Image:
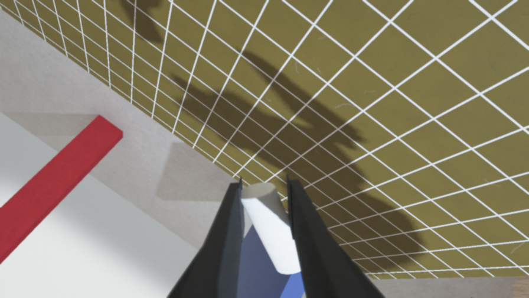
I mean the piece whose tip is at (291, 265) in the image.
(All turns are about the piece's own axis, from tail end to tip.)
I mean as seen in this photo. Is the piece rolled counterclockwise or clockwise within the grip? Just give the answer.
clockwise
